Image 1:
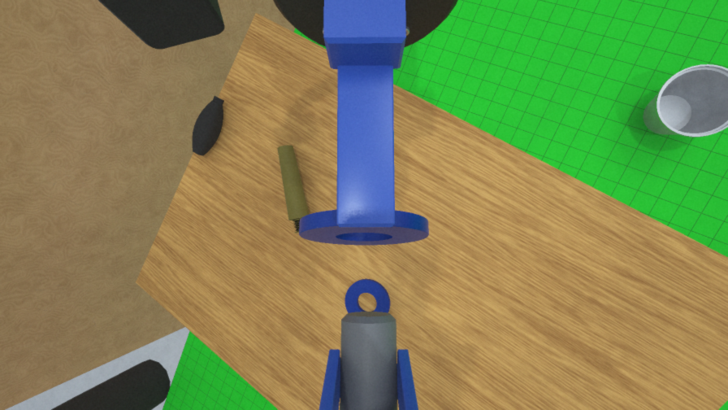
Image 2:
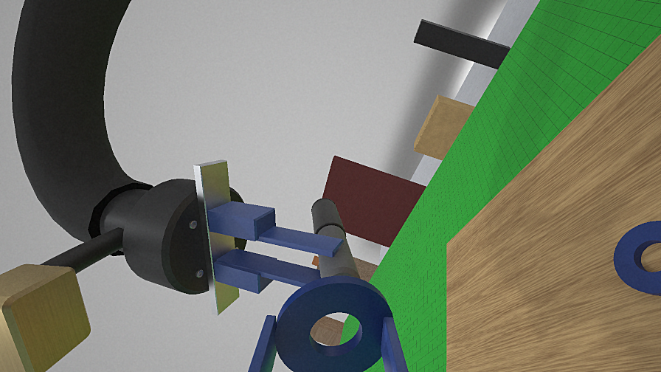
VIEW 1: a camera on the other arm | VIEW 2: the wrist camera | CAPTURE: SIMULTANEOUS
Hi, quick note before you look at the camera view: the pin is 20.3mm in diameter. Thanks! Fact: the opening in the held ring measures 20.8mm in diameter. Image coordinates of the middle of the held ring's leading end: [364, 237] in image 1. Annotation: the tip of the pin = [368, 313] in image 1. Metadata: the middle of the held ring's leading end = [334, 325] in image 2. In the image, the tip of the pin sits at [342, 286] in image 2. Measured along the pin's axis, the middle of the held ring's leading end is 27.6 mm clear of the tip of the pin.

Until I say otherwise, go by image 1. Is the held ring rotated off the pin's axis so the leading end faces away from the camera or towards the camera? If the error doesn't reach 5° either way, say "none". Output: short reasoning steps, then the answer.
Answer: If it were straight, the held ring would be seen about 98° from end-on
It's seen about 99° from end-on
Its tail end leans 99 - 98 = 1° away from the camera, so its leading end points towards the camera
Answer: none

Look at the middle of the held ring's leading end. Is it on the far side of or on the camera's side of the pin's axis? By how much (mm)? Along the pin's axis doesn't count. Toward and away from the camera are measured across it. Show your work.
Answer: Image 1: leading end at [364, 237], pin at [368, 313]
Image 2: leading end at [334, 325], pin at [342, 286]
Let g be the gap along the axis, d the offset away from image 1's camera, and s the offset to the right in image 1
s ≈ -1.8 mm
In image 1 it looks 26.7 mm out along the axis: 0.99 g + 0.11 d = 26.7
In image 2 it looks -6.6 mm across the axis (right is positive): 0.98 d - 0.22 s = -6.6
Solving: g = 27.8 mm, d = -7.1 mm
Answer: Camera's side, 7.1 mm
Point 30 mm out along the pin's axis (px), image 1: [368, 233]
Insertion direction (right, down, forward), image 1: [0.00, 0.98, -0.21]
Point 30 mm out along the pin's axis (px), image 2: [352, 332]
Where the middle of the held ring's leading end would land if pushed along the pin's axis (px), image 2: [328, 284]
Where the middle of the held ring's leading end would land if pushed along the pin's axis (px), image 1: [363, 316]
